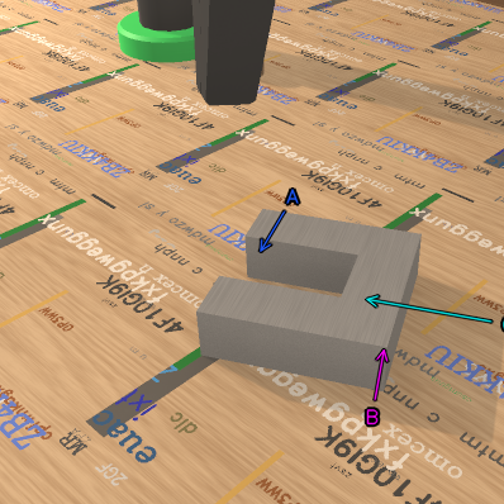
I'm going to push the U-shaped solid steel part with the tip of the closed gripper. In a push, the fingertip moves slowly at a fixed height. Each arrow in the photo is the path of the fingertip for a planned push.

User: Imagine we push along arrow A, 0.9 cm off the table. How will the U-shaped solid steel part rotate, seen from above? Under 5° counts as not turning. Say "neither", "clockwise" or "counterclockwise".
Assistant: counterclockwise
